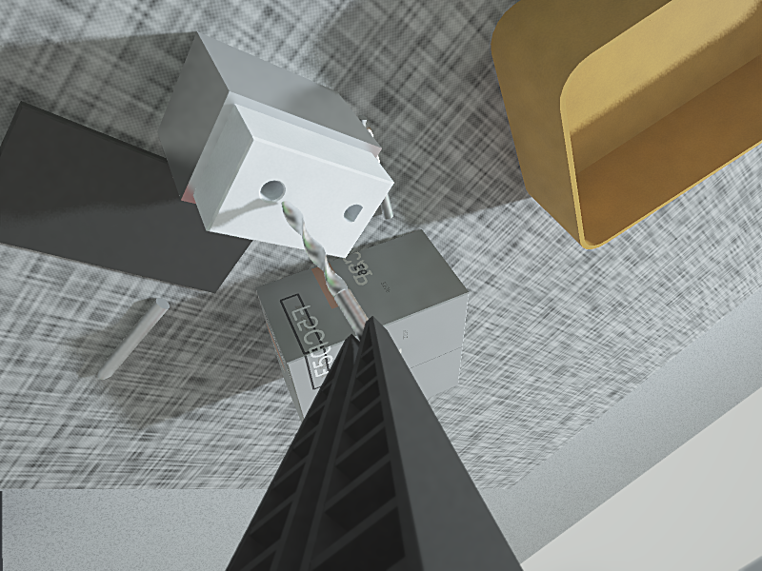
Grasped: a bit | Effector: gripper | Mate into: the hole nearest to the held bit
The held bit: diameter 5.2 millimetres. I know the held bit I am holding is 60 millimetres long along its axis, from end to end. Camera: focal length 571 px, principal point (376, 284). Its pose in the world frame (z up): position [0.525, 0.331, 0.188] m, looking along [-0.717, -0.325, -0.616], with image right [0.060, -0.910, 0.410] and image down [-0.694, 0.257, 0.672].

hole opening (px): (272, 191)
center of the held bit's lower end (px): (286, 203)
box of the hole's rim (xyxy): [260, 181, 284, 201]
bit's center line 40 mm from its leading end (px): (354, 313)
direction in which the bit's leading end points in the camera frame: [-0.52, -0.81, 0.28]
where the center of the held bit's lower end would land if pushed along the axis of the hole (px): (283, 198)

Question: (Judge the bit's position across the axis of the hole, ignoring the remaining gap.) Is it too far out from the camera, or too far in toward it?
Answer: Too far out from the camera, 4.2 mm.

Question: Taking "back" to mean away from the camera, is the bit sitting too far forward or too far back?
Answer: too far back

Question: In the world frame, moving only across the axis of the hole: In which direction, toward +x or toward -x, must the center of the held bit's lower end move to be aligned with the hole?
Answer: +x

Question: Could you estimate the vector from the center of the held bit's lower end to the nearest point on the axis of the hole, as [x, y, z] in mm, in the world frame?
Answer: [3.3, 3.2, 0.0]

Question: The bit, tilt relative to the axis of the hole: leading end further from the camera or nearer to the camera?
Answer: nearer

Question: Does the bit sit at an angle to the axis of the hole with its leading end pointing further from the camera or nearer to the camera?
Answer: nearer

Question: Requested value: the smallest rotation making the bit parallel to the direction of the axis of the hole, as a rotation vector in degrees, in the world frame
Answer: [-10, 19, 0]

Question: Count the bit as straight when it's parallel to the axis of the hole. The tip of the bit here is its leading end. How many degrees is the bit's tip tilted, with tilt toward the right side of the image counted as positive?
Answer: -3°

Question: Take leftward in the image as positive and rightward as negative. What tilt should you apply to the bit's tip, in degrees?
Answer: -3°

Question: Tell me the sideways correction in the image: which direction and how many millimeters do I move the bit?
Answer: Left, 1.9 mm

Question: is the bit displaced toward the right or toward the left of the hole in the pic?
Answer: toward the right

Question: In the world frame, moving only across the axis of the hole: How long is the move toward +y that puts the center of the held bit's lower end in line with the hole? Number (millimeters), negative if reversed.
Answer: 3.2
